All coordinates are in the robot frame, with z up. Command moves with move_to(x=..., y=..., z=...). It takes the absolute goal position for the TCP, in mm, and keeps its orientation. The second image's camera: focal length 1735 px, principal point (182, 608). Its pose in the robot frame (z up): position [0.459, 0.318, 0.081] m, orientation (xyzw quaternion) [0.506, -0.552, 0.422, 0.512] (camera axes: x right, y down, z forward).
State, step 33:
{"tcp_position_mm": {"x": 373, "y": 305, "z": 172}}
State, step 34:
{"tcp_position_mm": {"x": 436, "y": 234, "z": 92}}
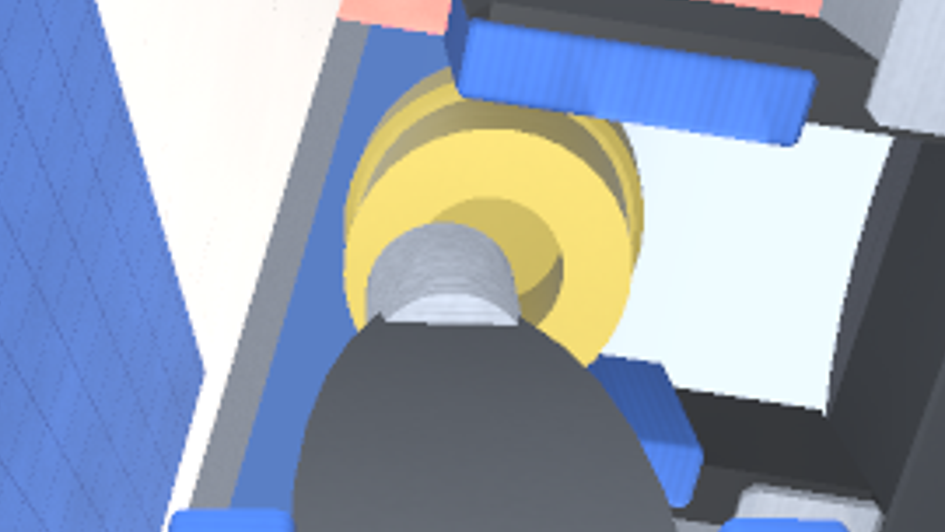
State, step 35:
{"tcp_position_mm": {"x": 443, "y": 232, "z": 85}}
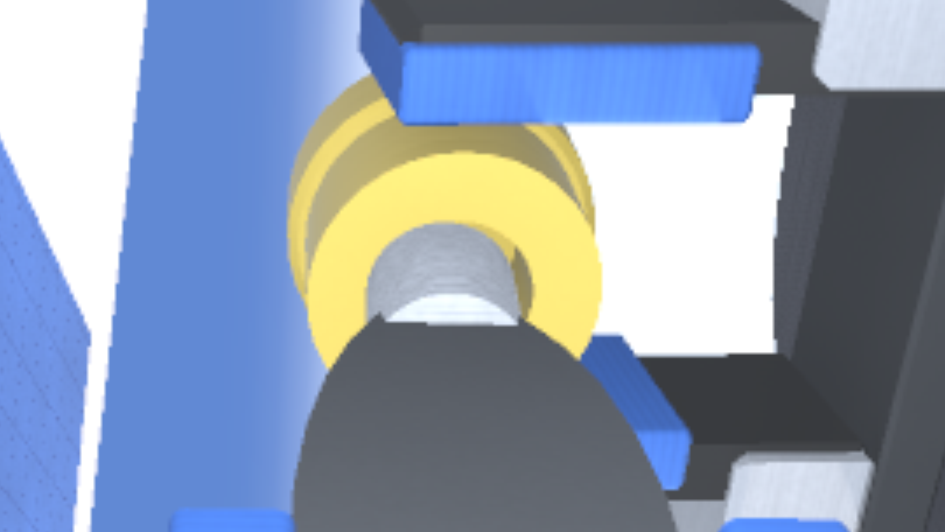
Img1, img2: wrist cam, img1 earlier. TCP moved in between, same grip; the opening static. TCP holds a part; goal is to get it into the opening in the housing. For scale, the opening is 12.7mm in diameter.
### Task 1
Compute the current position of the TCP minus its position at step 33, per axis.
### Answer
{"x": 70, "y": -73, "z": -87}
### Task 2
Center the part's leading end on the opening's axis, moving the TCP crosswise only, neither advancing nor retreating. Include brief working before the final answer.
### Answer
Now at {"x": 443, "y": 232, "z": 85}
Move by {"x": -1, "y": -1, "z": 1}
x: 443 - 1 = 442
y: 232 - 1 = 231
z: 85 + 1 = 86
=> move_to(x=442, y=231, z=86)
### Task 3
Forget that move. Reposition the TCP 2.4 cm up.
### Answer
move_to(x=443, y=232, z=109)
